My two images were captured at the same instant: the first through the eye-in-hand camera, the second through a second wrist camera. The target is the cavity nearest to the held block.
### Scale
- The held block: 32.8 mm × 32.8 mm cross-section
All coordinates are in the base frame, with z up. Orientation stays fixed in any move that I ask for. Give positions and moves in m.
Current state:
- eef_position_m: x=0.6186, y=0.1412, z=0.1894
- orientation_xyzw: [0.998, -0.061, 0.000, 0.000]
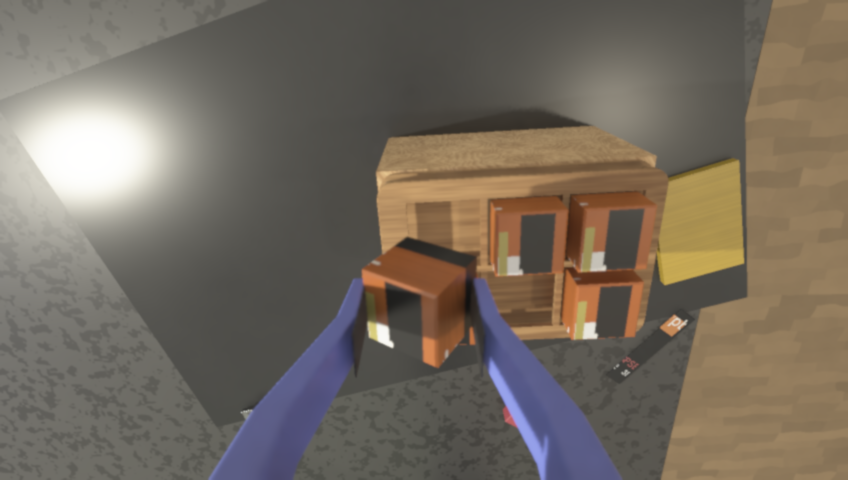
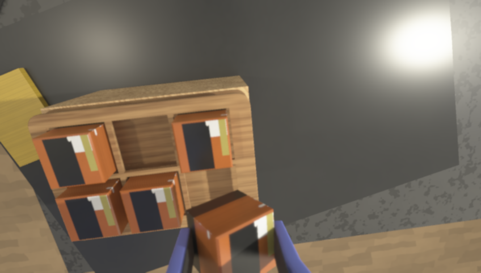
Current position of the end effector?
x=0.6186, y=0.1412, z=0.1894

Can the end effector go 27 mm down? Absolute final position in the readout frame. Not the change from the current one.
x=0.6186, y=0.1412, z=0.1624
